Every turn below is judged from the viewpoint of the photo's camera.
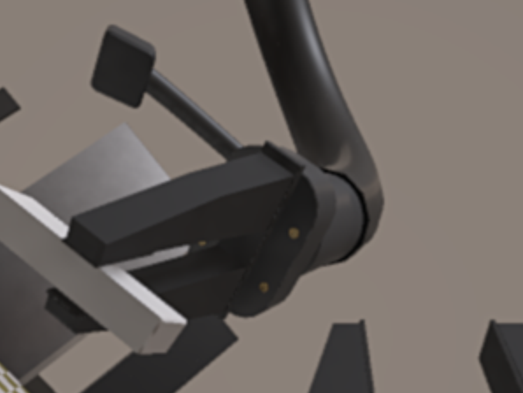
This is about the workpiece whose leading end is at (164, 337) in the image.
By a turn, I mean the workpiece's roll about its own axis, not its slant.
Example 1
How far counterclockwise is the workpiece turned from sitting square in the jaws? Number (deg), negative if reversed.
-23
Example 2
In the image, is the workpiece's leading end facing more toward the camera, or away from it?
Toward
